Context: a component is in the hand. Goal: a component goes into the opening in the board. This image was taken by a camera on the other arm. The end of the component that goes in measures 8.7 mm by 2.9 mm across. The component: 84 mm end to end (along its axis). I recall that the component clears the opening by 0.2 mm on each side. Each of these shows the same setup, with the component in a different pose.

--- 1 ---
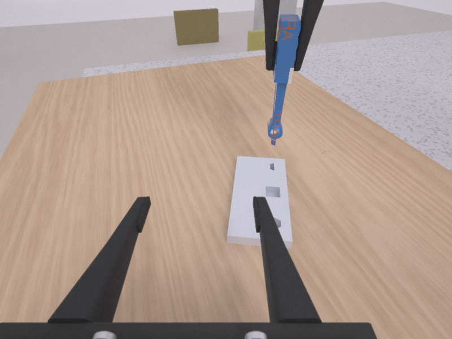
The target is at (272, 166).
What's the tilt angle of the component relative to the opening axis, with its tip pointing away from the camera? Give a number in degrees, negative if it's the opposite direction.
2
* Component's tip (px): (273, 142)

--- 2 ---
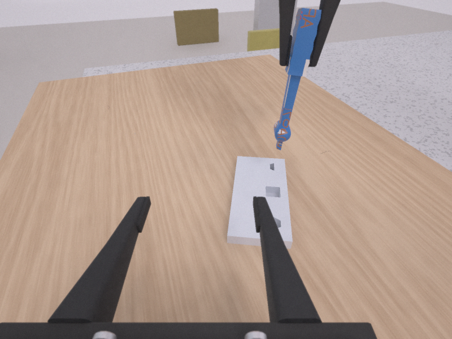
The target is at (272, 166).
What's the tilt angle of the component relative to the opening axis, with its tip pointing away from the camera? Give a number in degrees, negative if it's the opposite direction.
-11
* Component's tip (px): (278, 147)

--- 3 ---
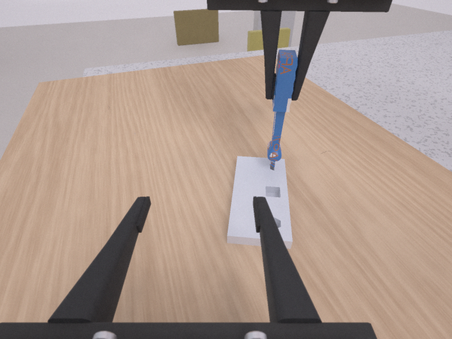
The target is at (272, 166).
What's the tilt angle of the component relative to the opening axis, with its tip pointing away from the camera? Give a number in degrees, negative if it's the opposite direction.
0
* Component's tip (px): (272, 163)

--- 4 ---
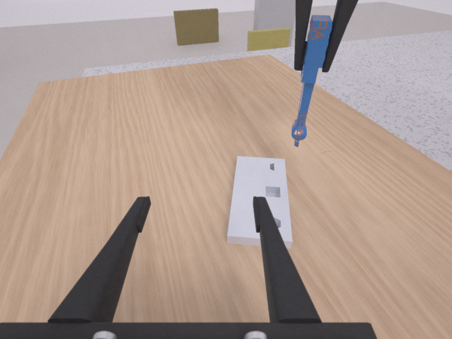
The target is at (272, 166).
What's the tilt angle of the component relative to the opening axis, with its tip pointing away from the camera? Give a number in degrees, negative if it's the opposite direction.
0
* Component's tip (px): (296, 143)

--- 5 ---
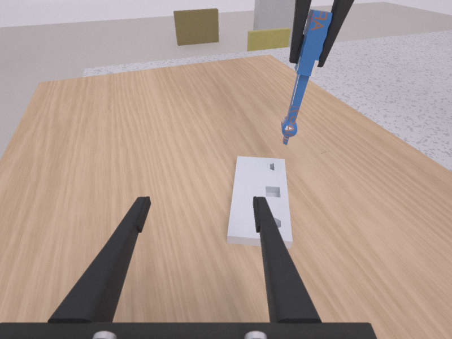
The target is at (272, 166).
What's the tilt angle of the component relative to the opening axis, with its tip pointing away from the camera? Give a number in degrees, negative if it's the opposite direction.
-7
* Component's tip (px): (284, 142)

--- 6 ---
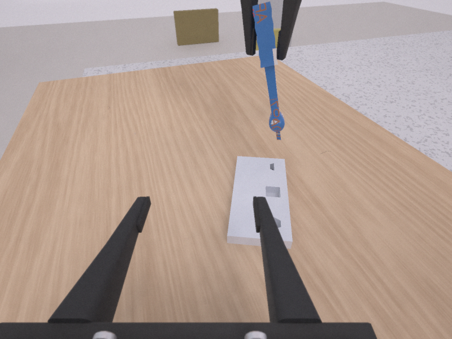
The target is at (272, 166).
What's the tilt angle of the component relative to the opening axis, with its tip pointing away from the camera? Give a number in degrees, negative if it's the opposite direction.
-11
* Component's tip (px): (278, 138)

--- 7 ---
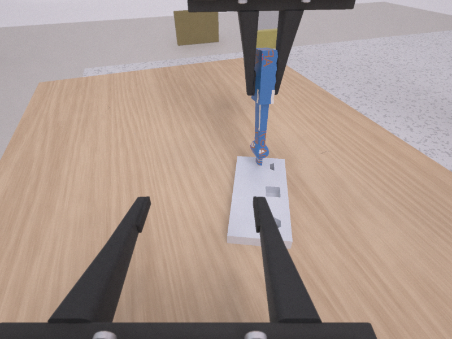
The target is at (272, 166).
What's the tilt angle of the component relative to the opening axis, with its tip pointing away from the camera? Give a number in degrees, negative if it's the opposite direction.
-10
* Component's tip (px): (258, 163)

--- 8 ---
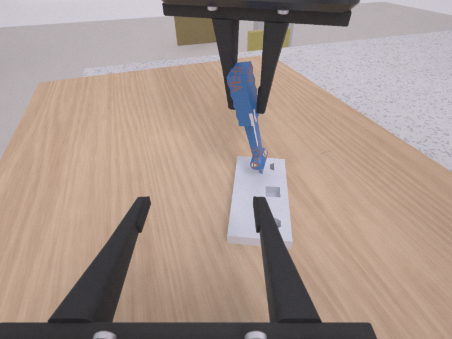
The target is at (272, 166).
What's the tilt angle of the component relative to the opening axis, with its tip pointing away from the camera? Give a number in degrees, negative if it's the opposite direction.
8
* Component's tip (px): (261, 170)
